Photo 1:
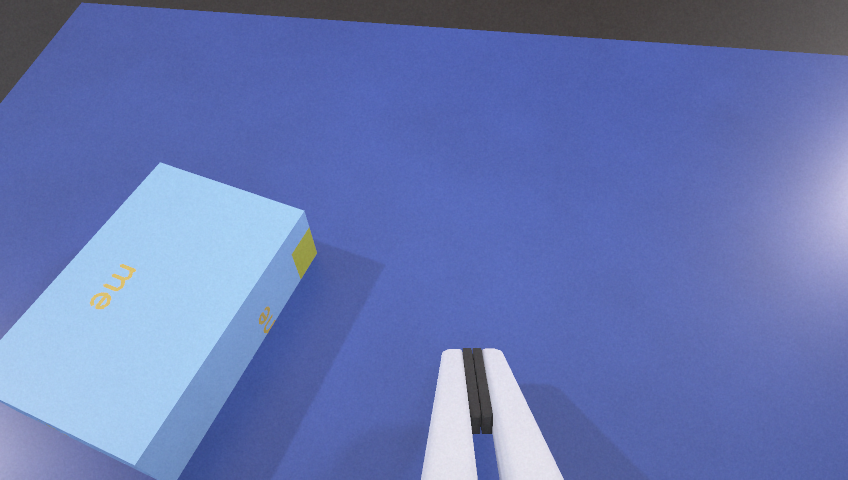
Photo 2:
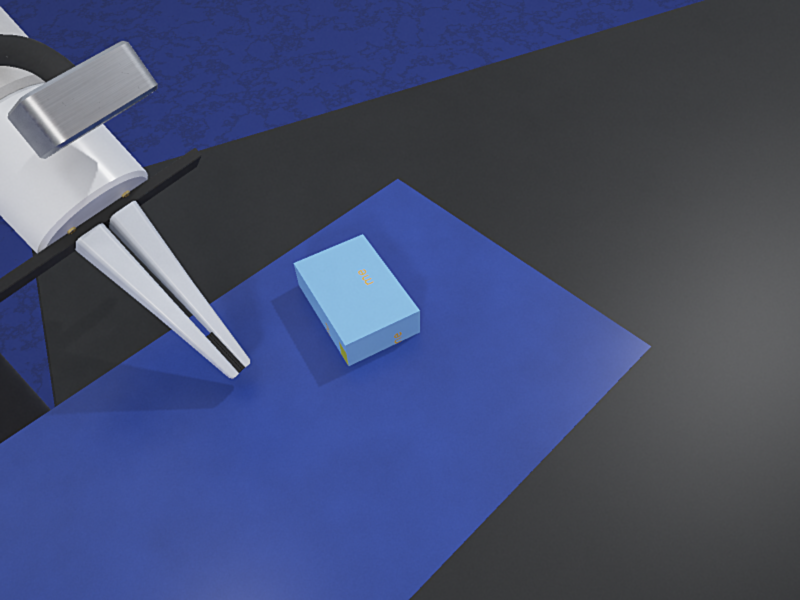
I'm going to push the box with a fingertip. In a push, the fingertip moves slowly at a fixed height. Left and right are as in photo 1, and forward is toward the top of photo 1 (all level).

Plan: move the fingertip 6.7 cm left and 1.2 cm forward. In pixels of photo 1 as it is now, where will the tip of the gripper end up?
(211, 313)

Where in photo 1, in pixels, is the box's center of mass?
(165, 308)

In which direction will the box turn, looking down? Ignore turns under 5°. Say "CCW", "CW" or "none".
none

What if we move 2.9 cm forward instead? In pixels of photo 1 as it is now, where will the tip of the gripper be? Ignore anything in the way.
(466, 255)

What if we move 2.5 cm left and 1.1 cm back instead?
(369, 401)
